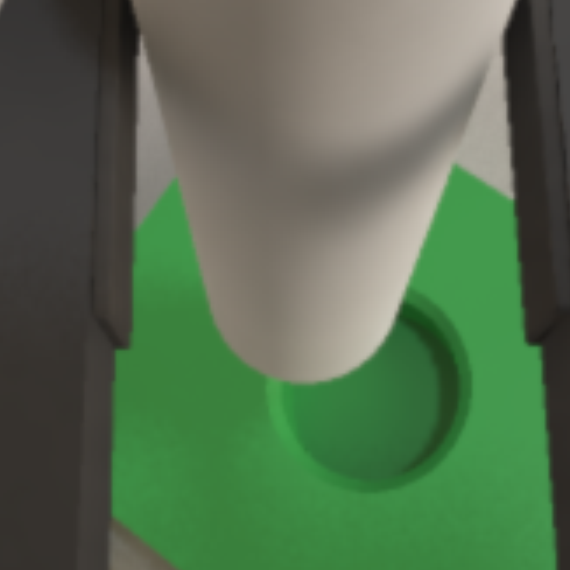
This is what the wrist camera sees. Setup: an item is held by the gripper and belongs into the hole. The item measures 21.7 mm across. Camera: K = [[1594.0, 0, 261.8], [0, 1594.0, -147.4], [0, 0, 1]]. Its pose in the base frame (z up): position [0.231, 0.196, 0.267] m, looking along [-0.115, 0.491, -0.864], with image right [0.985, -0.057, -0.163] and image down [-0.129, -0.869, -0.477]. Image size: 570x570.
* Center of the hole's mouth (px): (368, 382)
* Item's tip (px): (303, 282)
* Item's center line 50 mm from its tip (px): (309, 174)
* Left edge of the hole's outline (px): (278, 385)
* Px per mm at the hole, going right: 6.6
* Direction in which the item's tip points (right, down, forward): [0.01, 0.43, 0.90]
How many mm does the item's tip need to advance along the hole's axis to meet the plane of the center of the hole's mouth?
Can't tell exactly when looking along the axis: about 65 to 91 mm. A side view would help.
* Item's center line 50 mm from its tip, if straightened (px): (221, 140)
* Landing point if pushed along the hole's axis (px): (368, 395)
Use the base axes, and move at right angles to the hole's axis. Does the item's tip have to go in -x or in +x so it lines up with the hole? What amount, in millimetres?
0 mm
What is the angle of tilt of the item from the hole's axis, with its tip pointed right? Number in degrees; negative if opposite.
-8.6
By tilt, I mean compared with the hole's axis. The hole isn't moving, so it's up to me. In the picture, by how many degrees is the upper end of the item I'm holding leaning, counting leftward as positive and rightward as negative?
-8.6°
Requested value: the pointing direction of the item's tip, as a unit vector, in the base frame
[-0.15, 0.07, -0.99]
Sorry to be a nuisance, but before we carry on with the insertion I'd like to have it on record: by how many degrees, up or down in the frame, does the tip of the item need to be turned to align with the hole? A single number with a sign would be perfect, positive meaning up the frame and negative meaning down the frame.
-3.7°
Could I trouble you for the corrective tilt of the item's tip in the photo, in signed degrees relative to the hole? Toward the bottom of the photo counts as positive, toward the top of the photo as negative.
+3.7°
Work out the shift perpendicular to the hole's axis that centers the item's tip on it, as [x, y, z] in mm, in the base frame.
[0.1, 1.9, 0.0]
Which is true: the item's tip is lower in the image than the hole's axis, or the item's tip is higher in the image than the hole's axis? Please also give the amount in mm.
Lower, 2 mm
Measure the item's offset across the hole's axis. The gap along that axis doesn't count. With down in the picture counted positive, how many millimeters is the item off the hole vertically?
2 mm
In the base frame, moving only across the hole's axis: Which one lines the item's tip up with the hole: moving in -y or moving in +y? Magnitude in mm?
+y, 2 mm
